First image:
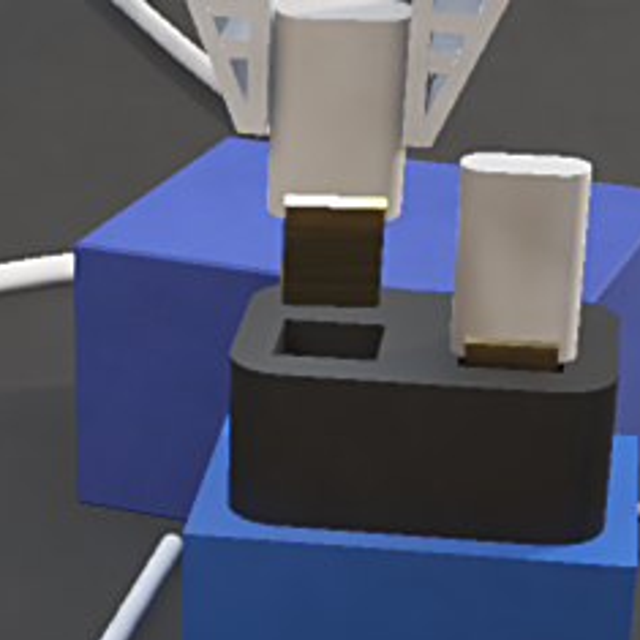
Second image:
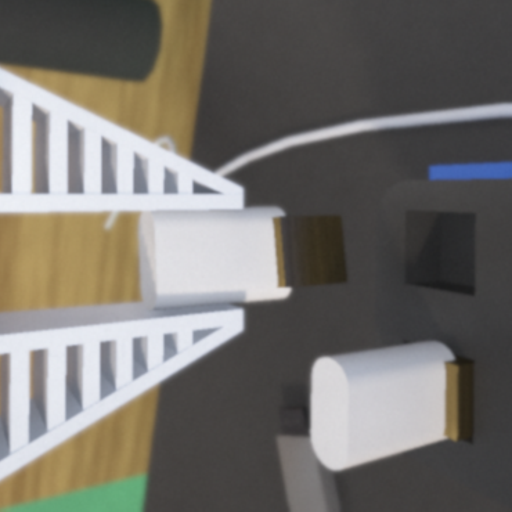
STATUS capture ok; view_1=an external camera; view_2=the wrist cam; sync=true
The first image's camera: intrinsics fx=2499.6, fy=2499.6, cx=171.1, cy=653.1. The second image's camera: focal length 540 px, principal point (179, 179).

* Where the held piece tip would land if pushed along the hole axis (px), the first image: (325, 381)
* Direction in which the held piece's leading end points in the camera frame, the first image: [-0.02, 0.84, 0.54]
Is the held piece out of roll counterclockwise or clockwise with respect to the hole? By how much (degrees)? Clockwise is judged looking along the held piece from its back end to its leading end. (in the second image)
Counterclockwise, 8°
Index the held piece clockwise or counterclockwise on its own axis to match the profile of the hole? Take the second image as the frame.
Clockwise
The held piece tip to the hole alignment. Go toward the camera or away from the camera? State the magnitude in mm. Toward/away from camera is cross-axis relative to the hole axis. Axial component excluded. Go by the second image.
Toward, 14.9 mm
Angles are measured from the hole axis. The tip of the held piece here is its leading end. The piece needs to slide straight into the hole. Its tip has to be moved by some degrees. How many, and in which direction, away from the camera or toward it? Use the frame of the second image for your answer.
5 degrees, away from the camera.
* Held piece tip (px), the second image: (324, 249)
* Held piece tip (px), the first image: (329, 287)
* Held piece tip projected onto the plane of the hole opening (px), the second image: (370, 248)
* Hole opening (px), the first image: (329, 339)
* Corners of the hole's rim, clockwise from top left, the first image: (284, 318), (386, 325), (376, 361), (271, 354)
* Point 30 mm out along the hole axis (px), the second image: (307, 254)
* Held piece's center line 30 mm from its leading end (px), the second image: (179, 257)
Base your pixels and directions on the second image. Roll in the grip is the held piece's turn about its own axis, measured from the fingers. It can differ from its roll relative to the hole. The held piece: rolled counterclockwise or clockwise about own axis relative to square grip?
Counterclockwise
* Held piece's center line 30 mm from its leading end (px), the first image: (342, 55)
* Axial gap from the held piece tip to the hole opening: 12.5 mm
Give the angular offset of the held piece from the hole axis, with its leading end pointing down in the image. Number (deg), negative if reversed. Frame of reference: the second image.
-1
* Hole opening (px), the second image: (437, 250)
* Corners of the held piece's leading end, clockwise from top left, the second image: (303, 222), (341, 216), (347, 281), (308, 280)
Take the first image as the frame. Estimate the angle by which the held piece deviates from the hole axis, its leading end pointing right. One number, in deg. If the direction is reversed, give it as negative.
-1
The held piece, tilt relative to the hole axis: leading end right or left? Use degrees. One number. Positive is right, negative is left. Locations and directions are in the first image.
-1
